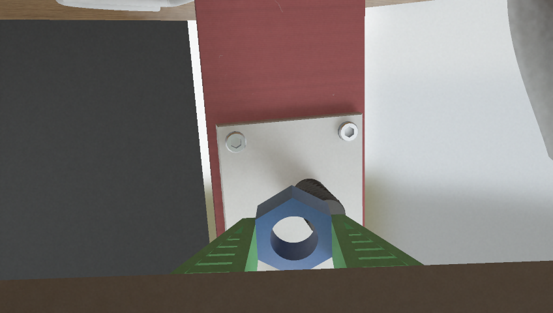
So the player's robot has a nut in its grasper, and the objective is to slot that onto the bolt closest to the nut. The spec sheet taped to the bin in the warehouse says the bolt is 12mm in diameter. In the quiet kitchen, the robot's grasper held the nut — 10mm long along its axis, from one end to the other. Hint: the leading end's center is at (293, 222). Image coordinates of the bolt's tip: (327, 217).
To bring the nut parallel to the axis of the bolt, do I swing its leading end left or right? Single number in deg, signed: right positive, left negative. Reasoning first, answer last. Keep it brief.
Leading end at (293, 222)
10 mm back along its center line: (294, 238)
If it were straight, that would be at (302, 237)
The difference has a component of 8.4 px left
At about 3.81 px/mm, that's 8.4 / 3.81 = 2.2 mm
Its back end leans asin(2.2 / 10) = 13° that way, so its leading end points right
=> -13
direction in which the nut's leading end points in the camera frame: [0.02, -0.26, 0.97]
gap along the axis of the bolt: 3.3 mm
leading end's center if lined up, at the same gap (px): (330, 221)
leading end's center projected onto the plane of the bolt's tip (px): (290, 218)
